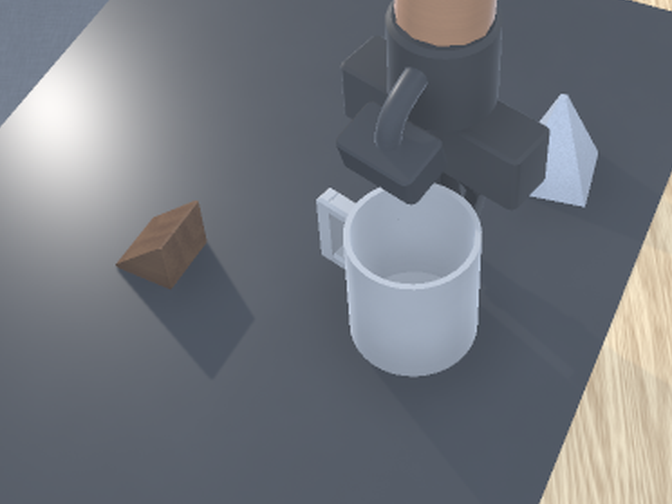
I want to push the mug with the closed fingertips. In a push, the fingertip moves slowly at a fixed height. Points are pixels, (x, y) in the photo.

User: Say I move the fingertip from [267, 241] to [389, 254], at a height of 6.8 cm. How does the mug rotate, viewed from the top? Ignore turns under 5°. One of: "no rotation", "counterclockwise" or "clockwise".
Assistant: counterclockwise
